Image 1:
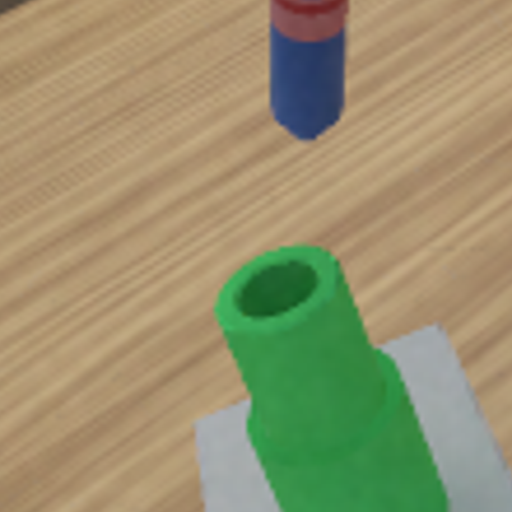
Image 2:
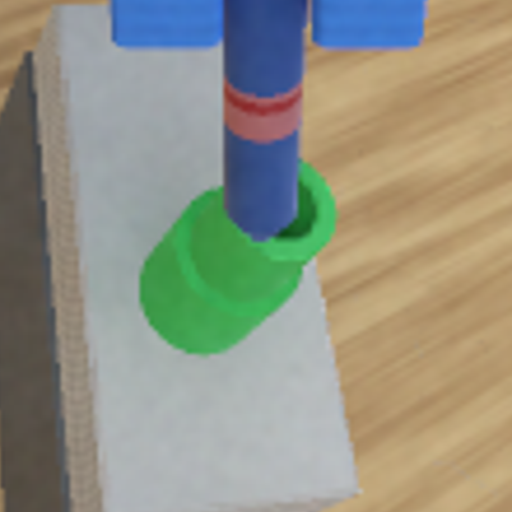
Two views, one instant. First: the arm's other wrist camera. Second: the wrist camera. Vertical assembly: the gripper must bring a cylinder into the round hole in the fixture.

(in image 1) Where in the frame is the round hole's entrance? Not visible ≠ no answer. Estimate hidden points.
(276, 286)
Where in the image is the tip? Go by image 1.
(306, 135)
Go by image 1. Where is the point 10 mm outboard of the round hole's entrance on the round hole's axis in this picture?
(246, 213)
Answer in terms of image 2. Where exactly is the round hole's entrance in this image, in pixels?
(284, 204)
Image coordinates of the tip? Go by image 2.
(260, 234)
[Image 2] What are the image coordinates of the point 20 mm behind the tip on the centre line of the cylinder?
(262, 108)
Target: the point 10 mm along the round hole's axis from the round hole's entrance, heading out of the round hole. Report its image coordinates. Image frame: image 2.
(313, 173)
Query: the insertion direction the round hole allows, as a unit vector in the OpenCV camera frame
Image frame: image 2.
[-0.33, 0.51, 0.80]
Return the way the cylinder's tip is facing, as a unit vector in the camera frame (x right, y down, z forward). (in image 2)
[0.00, 0.79, 0.62]
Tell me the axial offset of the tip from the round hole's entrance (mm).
12 mm
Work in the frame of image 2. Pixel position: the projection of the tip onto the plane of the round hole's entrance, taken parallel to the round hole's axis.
(227, 268)
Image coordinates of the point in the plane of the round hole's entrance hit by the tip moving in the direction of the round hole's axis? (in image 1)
(338, 218)
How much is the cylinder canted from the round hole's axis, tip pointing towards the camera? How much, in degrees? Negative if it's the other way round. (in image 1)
-23
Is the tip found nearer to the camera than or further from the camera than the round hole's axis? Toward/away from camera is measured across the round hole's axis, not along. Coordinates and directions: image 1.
Further
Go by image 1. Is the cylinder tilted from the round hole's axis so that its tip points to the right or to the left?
Left
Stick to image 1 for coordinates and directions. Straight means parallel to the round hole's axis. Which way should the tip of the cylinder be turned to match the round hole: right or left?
Right
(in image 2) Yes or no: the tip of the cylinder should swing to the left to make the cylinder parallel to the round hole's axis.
Yes
